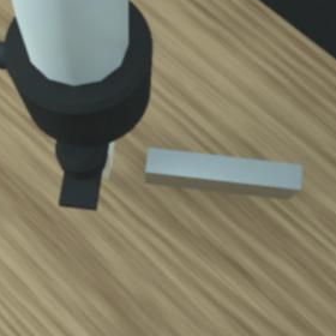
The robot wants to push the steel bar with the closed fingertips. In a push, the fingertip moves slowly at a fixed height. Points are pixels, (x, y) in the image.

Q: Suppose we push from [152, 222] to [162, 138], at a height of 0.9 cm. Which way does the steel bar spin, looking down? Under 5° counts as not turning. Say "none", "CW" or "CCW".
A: CW
